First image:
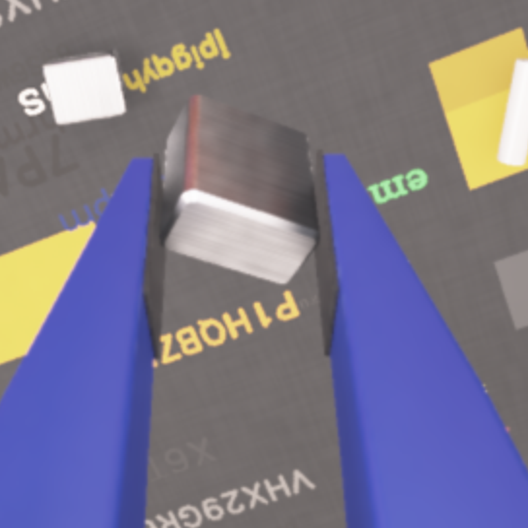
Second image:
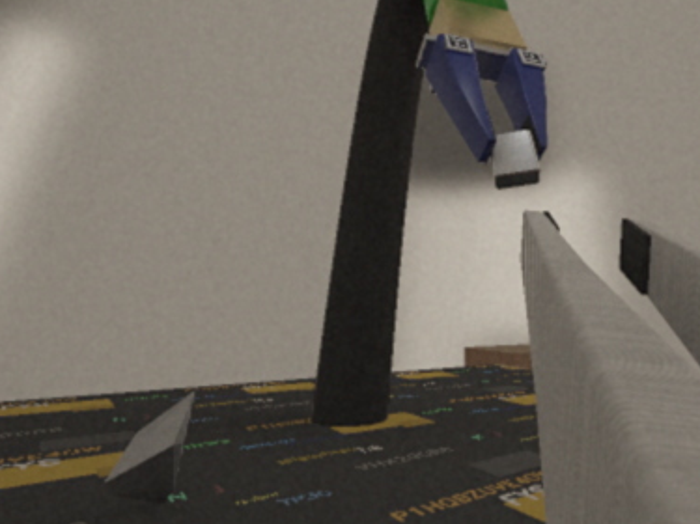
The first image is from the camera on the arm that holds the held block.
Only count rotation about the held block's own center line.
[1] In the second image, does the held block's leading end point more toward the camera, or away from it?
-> toward
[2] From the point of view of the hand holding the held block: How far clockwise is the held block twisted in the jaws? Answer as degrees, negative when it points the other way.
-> 25
